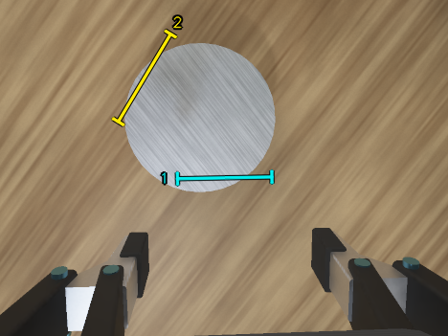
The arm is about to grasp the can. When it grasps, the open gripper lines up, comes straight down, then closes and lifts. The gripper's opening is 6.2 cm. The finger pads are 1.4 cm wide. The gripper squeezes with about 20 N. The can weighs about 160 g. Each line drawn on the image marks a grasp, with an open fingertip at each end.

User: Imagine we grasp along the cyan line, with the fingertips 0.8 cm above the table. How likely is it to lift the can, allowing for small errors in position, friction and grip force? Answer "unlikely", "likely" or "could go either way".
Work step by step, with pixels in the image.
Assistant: Open fingertips: (177, 178) and (271, 176)
Way in: a finger hits the can at (162, 181).
Answer: unlikely
